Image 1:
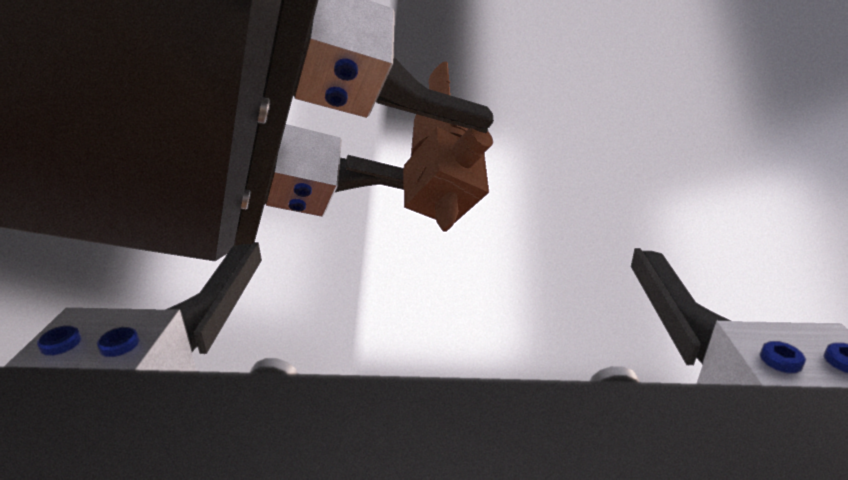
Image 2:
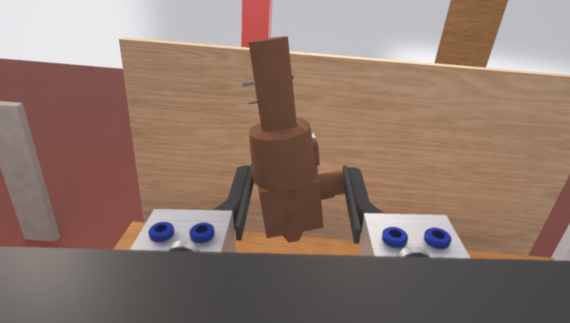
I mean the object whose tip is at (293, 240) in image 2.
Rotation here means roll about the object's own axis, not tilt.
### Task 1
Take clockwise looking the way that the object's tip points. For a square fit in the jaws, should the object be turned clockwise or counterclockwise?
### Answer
clockwise

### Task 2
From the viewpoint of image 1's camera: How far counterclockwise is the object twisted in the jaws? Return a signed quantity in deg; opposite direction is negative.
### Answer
-11

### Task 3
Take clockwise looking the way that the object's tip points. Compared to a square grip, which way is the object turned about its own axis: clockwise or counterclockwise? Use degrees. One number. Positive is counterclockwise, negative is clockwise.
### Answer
11
